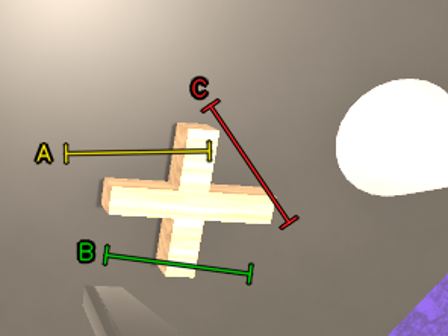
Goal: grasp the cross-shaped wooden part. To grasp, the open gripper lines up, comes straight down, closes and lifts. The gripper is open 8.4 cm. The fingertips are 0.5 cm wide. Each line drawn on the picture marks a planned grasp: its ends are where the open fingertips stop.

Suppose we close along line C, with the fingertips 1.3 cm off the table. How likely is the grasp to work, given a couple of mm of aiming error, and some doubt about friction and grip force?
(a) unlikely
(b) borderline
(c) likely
a
